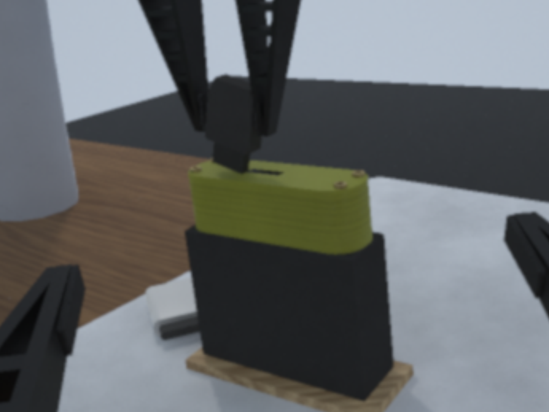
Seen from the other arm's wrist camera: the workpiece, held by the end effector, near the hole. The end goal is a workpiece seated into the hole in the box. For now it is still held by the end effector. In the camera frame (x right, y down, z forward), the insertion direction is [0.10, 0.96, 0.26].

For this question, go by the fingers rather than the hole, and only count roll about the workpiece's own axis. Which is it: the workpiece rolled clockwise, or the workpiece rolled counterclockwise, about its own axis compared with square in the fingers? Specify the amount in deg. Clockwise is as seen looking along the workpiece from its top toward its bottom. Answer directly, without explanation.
Clockwise, 0.1 deg
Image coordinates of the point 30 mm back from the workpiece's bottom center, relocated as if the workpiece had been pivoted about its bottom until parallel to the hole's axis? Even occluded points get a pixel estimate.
x=220, y=95
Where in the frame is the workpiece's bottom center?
x=230, y=167
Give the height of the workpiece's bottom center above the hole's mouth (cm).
0.22 cm
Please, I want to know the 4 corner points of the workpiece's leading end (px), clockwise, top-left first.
x=211, y=162, x=218, y=159, x=248, y=171, x=242, y=175
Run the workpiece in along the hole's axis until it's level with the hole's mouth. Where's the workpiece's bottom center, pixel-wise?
x=230, y=172
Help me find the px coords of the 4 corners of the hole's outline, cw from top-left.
x=245, y=172, x=252, y=168, x=284, y=172, x=278, y=175
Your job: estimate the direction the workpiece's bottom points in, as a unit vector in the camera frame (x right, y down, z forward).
[-0.13, 0.91, 0.39]
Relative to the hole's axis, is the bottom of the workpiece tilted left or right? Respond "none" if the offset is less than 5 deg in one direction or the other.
Left
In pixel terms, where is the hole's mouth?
x=265, y=172
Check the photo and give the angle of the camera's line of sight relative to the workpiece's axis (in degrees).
64.4 deg
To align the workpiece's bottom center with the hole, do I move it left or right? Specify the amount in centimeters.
Right, 1.37 cm
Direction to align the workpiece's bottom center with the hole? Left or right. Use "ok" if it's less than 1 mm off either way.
Right
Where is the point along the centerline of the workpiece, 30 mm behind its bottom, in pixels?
x=236, y=98
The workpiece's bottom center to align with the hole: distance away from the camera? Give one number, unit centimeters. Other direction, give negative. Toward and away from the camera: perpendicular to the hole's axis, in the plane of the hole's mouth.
-0.60
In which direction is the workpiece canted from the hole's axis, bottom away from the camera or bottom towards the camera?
Away
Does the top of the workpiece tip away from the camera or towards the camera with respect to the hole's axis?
Towards
